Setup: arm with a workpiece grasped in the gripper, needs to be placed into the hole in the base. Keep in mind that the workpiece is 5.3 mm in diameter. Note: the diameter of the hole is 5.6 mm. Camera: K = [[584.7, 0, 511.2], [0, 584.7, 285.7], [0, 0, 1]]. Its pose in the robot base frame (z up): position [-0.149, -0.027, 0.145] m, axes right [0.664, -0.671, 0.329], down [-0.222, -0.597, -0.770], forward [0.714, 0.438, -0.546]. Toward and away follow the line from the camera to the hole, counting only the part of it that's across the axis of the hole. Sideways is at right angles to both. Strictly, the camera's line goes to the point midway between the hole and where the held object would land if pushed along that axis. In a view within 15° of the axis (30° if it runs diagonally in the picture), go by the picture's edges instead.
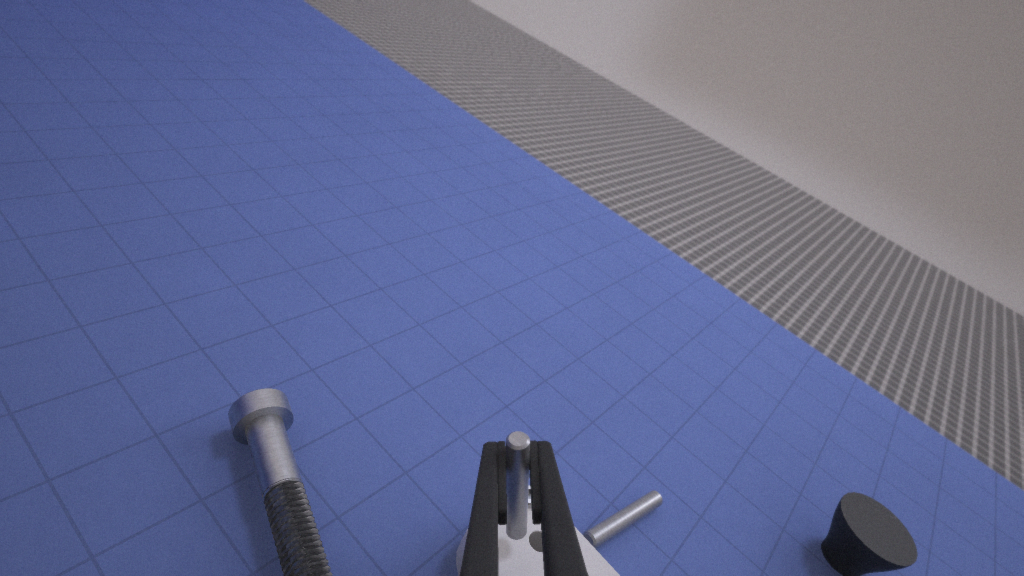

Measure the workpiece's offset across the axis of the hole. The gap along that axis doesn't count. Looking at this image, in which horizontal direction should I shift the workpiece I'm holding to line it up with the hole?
To the right.

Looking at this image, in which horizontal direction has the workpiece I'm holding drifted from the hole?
To the left.

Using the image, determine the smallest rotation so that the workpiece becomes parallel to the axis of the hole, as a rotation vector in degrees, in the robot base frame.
[14, 12, 0]

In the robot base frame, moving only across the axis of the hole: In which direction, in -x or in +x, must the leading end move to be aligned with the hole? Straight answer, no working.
+x

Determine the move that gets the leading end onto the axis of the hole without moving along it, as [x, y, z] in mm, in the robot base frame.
[6.9, -4.5, 0.0]

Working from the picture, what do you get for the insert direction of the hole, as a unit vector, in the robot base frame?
[0.00, 0.00, -1.00]

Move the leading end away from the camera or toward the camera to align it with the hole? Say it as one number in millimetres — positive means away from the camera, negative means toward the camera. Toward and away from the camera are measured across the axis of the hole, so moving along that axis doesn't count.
5.6

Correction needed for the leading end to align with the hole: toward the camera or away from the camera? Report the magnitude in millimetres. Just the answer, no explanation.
5.6 mm away

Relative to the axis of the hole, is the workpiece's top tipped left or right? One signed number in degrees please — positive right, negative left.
-17

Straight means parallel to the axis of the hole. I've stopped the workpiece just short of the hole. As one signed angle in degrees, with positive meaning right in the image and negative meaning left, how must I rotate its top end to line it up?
17°

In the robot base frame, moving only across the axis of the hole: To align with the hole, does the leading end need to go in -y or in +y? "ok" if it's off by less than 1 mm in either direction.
-y
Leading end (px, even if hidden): (516, 531)
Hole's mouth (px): (539, 541)
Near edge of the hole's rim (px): (534, 549)
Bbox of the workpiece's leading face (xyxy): [508, 524, 524, 539]
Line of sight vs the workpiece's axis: 33°
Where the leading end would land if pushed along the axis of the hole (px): (509, 541)
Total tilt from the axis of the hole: 19°
